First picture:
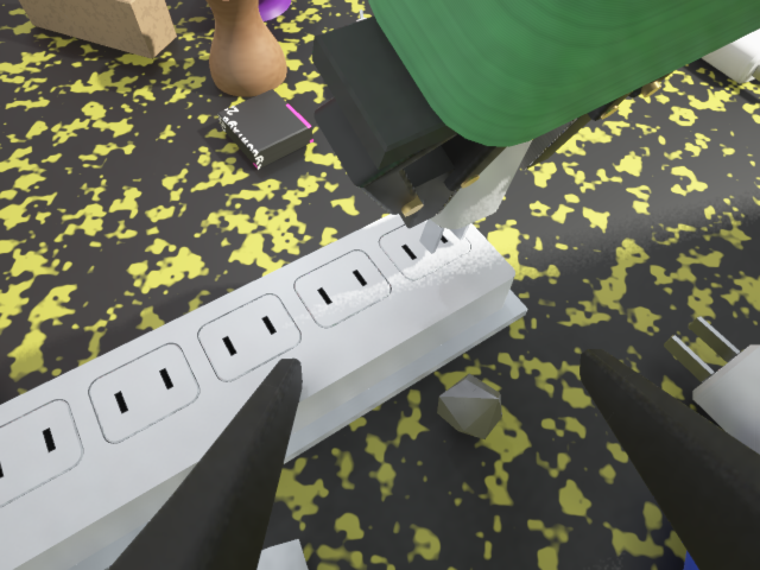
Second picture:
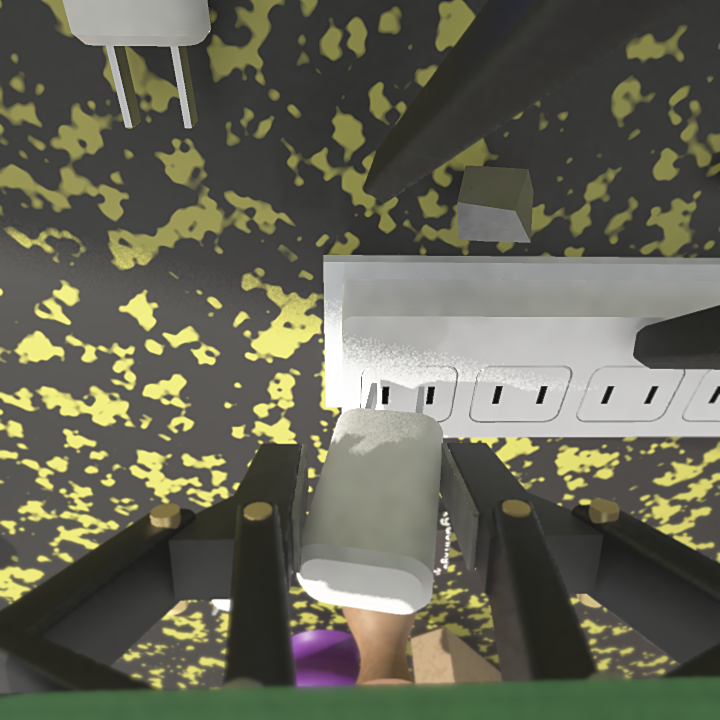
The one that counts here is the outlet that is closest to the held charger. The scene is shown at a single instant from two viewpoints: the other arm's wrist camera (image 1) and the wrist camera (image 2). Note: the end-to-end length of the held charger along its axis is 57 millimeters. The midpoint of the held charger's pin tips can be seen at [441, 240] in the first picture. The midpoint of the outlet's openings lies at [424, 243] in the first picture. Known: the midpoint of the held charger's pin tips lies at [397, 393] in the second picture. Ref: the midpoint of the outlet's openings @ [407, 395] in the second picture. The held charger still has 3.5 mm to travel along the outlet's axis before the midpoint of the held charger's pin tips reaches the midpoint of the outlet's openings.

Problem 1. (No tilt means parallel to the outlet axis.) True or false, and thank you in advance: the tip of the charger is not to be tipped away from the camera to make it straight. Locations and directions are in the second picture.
True
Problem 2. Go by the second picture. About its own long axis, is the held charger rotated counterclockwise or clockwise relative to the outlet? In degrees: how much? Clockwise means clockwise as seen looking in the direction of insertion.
3.7° counterclockwise
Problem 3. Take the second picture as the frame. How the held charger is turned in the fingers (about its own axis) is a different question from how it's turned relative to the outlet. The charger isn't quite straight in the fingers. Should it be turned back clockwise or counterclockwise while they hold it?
It should be turned back clockwise, 3.5 degrees.
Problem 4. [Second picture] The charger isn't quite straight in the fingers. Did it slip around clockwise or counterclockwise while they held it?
It slipped around counterclockwise, 3.5 degrees.
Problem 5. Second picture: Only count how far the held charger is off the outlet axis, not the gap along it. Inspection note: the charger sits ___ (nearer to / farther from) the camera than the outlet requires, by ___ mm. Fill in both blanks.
Nearer to, 4.5 mm
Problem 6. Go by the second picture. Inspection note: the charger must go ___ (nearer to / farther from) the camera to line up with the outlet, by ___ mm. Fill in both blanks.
Farther from, 4.5 mm
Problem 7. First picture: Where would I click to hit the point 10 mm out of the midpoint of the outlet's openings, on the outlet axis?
[427, 224]
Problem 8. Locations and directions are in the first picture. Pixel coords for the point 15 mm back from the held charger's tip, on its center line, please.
[455, 208]
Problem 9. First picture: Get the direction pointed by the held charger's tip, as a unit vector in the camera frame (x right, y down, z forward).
[-0.20, 0.62, 0.76]
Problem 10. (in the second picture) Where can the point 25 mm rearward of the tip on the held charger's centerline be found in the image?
[385, 459]
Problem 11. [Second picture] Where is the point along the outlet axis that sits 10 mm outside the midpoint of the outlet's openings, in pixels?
[411, 420]
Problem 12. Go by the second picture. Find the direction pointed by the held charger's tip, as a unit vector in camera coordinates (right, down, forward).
[0.18, -0.57, 0.80]
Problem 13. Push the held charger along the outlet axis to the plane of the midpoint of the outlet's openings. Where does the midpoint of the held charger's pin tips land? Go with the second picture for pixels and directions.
[396, 384]
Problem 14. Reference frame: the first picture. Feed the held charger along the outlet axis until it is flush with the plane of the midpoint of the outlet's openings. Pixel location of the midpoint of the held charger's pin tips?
[440, 247]
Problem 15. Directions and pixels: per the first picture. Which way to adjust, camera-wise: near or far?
Far.
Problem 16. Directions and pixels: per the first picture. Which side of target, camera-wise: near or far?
Near.
